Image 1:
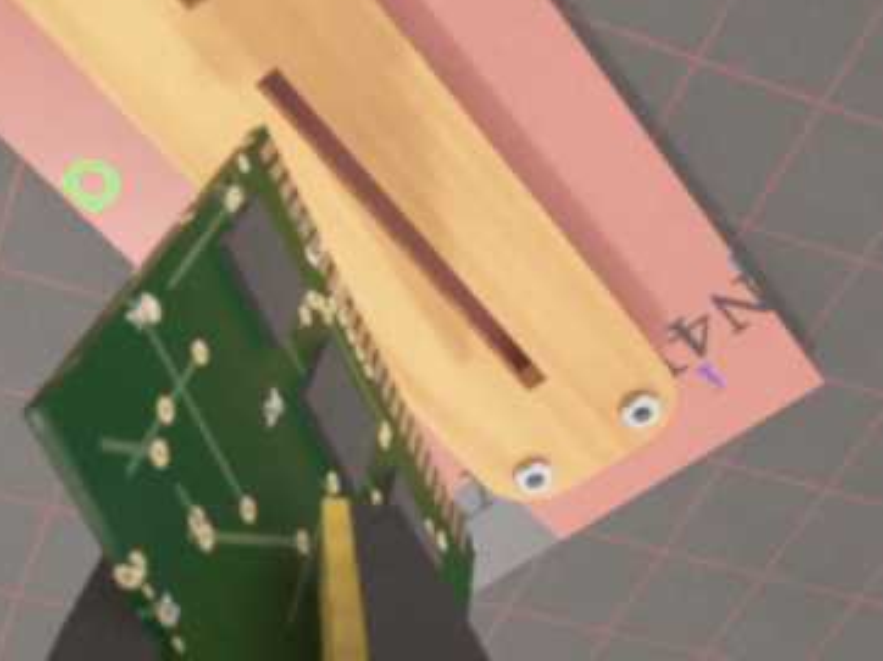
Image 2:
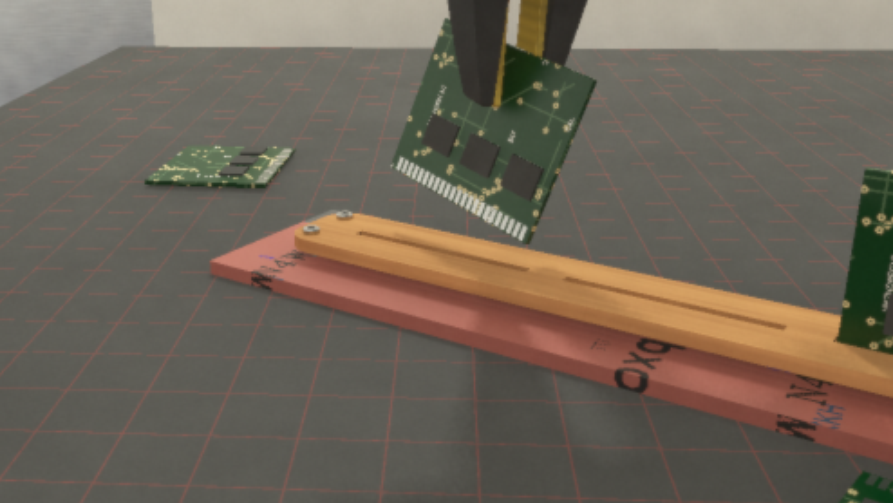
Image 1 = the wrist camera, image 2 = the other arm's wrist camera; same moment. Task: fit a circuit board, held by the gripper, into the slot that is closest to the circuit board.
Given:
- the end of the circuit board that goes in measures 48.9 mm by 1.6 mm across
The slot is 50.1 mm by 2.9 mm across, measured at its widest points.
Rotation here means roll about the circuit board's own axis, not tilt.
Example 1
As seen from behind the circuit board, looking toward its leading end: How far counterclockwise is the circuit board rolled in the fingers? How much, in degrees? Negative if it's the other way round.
26
